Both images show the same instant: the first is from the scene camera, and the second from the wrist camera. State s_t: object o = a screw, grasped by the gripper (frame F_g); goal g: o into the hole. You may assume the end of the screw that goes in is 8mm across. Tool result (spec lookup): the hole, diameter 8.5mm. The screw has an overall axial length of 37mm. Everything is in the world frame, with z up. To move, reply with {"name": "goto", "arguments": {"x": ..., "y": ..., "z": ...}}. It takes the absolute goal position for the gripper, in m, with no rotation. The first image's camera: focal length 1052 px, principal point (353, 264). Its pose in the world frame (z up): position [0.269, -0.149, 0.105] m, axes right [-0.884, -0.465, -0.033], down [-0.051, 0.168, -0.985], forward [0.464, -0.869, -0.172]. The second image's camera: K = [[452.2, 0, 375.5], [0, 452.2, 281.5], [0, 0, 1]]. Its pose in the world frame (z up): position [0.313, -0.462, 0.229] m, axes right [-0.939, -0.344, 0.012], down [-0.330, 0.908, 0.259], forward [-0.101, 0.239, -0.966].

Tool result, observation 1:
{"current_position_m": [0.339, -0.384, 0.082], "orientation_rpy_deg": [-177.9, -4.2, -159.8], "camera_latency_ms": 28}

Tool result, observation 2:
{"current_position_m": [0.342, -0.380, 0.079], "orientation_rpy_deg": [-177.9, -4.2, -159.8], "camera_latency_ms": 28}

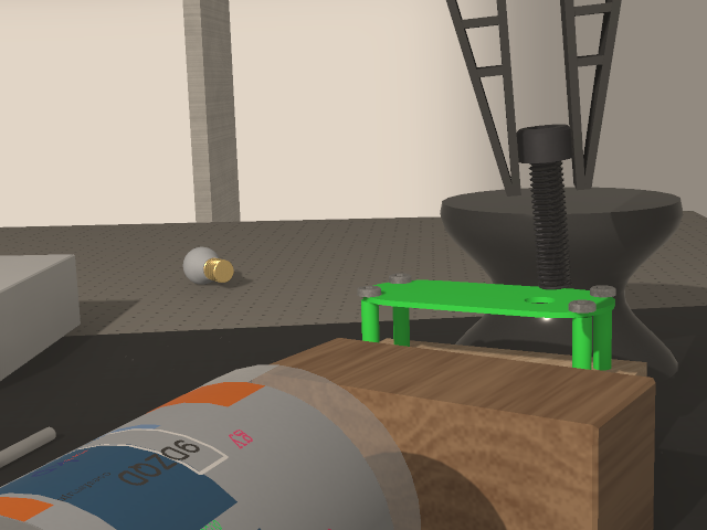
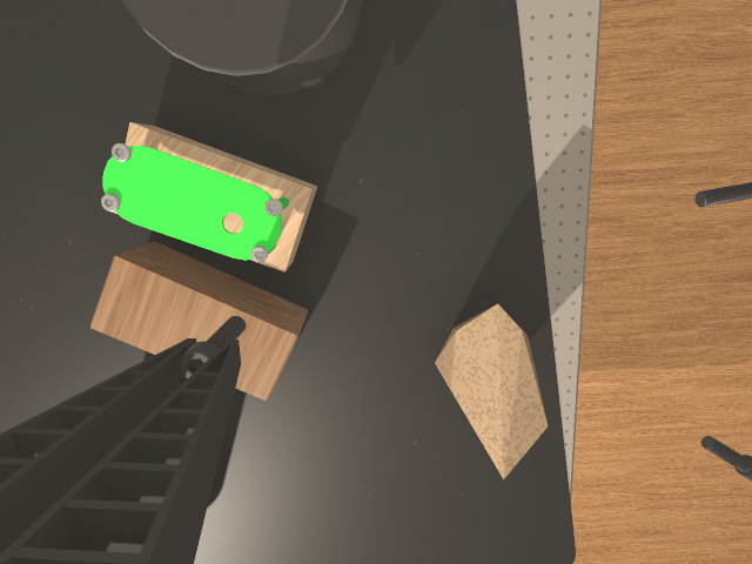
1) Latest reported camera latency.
28 ms
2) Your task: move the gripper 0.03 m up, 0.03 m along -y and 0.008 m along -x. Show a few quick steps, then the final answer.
Now at [0.342, -0.380, 0.079]
Move by [-0.008, -0.030, 0.030]
x: 0.342 - 0.008 = 0.334
y: -0.380 - 0.030 = -0.410
z: 0.079 + 0.030 = 0.109
=> {"name": "goto", "arguments": {"x": 0.334, "y": -0.410, "z": 0.109}}
